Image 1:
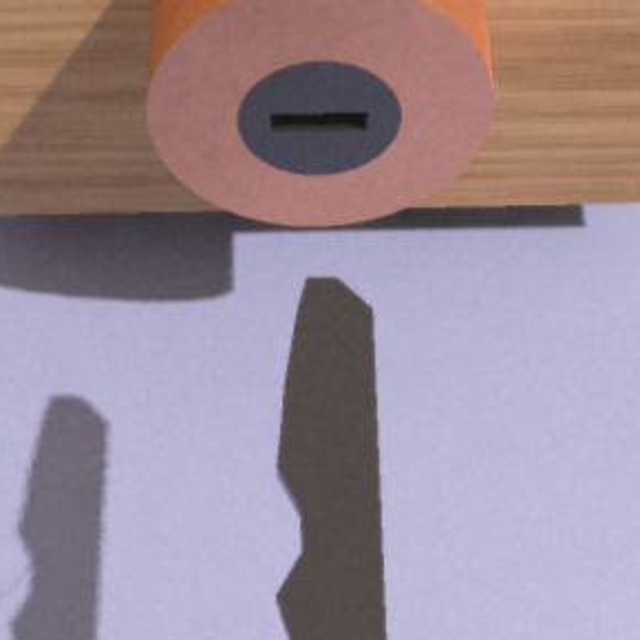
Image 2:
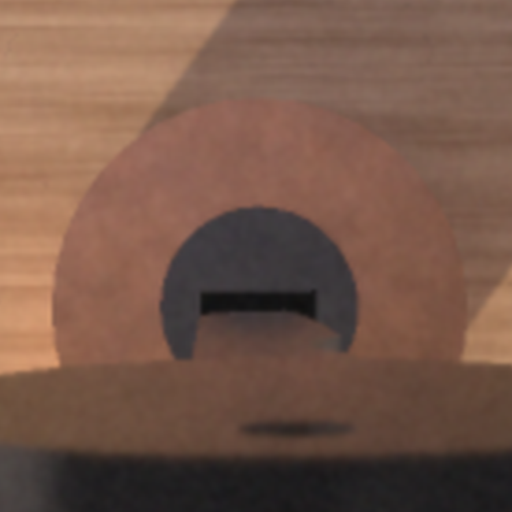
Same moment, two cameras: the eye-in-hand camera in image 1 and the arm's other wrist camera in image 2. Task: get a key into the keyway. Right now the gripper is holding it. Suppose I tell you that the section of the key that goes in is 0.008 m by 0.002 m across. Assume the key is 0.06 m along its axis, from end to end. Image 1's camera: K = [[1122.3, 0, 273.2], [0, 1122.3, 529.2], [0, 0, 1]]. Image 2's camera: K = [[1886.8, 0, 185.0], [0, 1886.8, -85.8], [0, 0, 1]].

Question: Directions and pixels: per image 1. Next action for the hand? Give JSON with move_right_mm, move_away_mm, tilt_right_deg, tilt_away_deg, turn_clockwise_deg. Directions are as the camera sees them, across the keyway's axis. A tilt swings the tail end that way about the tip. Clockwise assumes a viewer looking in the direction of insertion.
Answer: {"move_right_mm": 0.1, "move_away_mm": 0.0, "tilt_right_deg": 0, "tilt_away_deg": 0, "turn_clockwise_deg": 0}
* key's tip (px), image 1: [321, 283]
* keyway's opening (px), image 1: [319, 121]
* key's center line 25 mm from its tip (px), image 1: [328, 581]
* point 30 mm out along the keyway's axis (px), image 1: [326, 441]
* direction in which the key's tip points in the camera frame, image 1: [0.00, -0.93, 0.36]
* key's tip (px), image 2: [265, 326]
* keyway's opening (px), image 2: [259, 306]
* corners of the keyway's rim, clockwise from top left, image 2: [200, 291], [317, 290], [318, 322], [200, 323]
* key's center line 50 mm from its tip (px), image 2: [292, 452]
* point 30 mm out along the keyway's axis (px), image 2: [268, 349]
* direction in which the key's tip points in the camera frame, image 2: [0.02, 0.13, 0.99]
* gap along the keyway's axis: 16.0 mm
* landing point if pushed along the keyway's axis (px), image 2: [260, 306]
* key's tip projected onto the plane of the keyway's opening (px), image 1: [317, 121]
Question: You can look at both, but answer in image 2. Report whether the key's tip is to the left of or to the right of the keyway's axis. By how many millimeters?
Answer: right, 0.1 mm
